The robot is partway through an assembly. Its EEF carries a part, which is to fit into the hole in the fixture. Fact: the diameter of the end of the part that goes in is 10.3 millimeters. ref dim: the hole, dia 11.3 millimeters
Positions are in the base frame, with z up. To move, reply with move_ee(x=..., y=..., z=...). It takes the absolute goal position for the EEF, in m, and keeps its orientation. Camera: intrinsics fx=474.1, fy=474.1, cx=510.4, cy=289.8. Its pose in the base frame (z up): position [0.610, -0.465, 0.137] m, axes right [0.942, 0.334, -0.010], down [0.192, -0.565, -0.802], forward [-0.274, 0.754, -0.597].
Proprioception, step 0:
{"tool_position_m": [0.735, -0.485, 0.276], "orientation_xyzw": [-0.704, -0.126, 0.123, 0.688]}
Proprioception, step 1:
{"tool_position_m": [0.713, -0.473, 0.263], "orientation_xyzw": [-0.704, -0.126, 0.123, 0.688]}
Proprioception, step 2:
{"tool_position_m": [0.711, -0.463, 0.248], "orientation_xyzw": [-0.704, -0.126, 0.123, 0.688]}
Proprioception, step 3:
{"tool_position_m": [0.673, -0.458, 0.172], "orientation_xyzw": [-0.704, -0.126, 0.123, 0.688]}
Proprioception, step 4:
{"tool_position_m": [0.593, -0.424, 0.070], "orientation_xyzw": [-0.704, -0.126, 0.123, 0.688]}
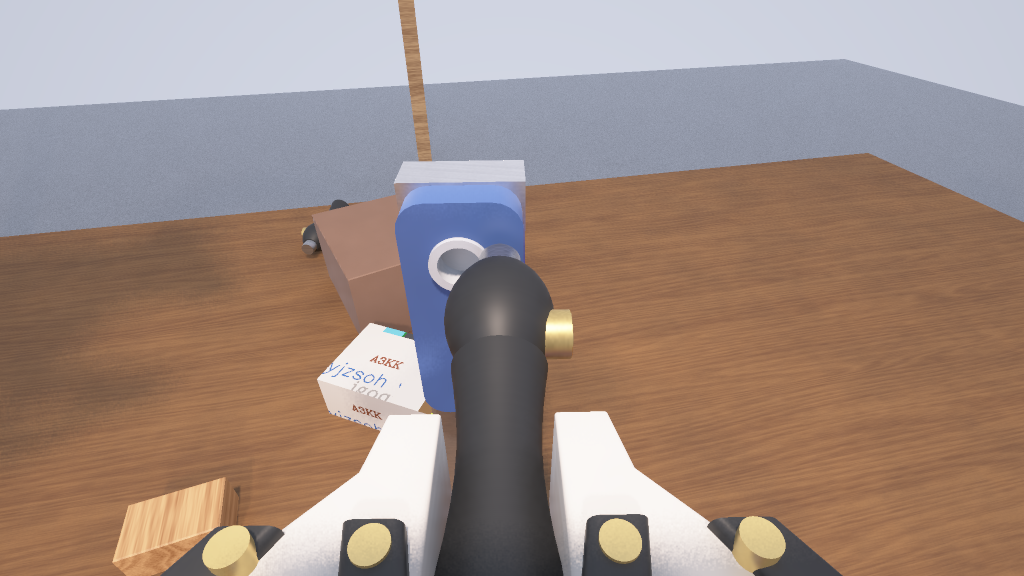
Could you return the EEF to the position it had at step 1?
move_ee(x=0.713, y=-0.473, z=0.263)
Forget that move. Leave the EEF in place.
move_ee(x=0.593, y=-0.424, z=0.070)
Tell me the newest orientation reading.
[-0.704, -0.126, 0.123, 0.688]
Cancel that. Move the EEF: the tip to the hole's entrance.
move_ee(x=0.583, y=-0.426, z=0.067)
